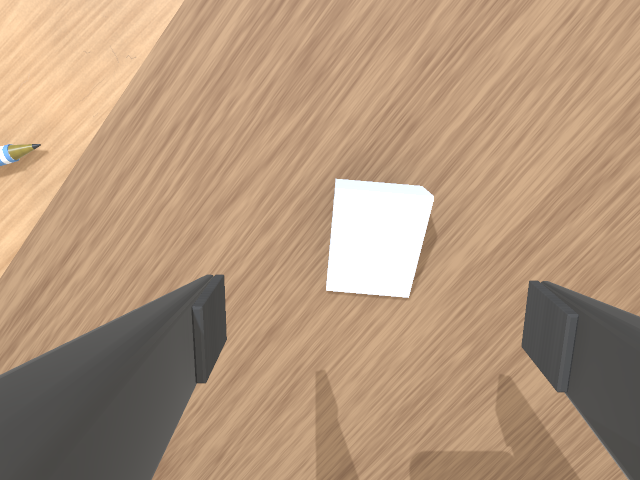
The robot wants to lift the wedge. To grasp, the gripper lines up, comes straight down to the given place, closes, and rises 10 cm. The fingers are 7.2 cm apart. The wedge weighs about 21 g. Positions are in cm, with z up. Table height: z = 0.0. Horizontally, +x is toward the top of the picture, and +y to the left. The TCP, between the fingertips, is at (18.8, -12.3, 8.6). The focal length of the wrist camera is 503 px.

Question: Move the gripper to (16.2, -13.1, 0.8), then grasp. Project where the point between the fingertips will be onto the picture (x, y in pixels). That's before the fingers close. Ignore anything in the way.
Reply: (379, 297)

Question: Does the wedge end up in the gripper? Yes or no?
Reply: No

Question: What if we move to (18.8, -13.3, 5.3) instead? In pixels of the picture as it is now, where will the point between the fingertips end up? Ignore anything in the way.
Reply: (398, 268)

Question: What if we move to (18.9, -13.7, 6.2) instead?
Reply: (417, 273)

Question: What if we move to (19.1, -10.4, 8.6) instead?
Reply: (297, 297)

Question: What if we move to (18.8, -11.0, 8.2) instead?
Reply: (322, 303)

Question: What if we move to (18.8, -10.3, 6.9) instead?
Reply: (296, 285)

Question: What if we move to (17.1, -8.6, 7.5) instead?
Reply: (235, 350)

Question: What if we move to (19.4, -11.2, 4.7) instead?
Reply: (331, 244)

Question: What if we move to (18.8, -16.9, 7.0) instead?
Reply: (541, 289)
